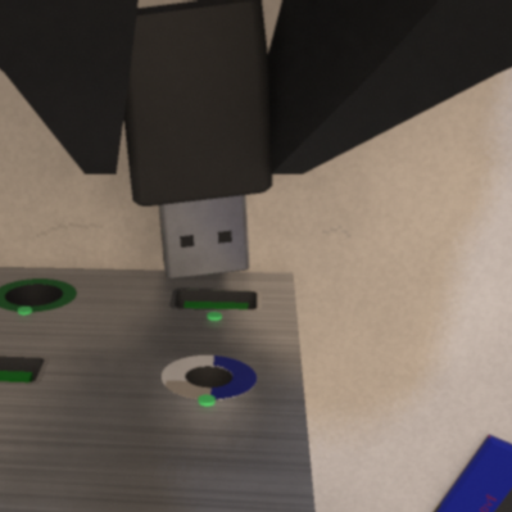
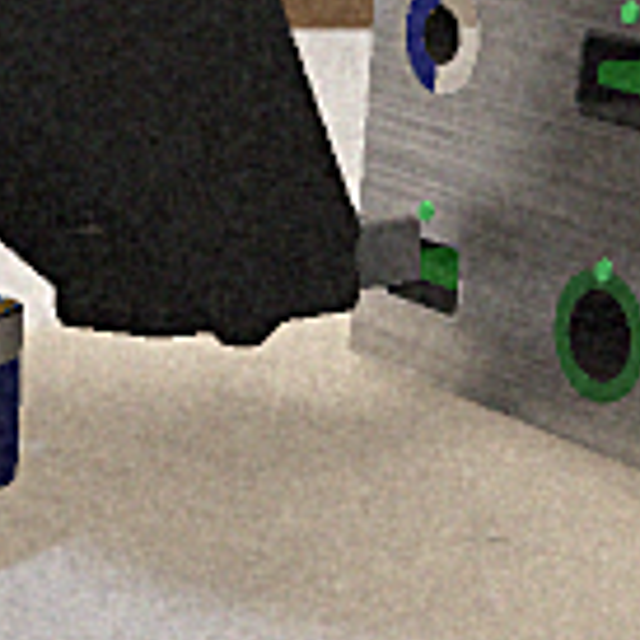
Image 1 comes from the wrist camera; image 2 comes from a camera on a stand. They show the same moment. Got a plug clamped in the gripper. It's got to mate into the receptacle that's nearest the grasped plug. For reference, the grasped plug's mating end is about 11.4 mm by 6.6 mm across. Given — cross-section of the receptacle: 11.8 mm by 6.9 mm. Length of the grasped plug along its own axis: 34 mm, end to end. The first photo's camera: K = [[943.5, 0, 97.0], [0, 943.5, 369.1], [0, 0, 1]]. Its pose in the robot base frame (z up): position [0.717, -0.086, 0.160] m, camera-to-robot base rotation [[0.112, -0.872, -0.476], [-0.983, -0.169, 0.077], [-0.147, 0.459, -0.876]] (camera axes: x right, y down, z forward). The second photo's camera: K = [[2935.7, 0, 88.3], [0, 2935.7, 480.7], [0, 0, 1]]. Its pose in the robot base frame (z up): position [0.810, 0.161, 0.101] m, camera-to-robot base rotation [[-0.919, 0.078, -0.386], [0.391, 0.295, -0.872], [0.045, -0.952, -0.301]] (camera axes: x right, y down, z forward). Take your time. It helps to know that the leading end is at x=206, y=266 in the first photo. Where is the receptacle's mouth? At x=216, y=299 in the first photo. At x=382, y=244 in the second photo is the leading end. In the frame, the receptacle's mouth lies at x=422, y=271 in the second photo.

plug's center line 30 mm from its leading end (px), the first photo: x=189, y=40
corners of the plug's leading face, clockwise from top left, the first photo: x=163, y=263, x=244, y=254, x=250, y=270, x=166, y=280
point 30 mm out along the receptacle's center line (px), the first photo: x=221, y=87
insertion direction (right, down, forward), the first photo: [0.04, 0.89, 0.46]
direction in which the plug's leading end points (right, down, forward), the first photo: [0.12, 0.89, 0.44]
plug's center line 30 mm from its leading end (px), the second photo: x=143, y=279
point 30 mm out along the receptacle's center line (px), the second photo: x=174, y=298
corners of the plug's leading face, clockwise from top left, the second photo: x=343, y=208, x=421, y=214, x=423, y=281, x=345, y=274
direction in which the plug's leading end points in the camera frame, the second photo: [0.80, -0.15, 0.58]
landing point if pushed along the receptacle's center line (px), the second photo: x=434, y=239
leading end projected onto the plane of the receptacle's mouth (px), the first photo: x=205, y=309
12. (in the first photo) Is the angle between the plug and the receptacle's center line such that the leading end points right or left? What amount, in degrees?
right, 4.9 deg
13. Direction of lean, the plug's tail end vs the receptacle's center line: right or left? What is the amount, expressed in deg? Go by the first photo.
left, 4.9 deg
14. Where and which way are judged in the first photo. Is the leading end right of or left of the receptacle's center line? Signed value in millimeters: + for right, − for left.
-1.5
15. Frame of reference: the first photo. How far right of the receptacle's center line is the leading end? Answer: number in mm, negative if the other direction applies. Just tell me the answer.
-1.5
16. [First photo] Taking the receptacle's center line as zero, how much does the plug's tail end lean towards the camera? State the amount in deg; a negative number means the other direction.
-0.6
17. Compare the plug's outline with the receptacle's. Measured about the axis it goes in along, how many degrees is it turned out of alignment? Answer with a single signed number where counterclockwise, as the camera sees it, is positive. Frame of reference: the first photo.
+8.7 degrees
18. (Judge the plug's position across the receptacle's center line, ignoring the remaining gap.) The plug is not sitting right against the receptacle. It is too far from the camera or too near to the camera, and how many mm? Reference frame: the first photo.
Too near to the camera, by 3.6 mm.
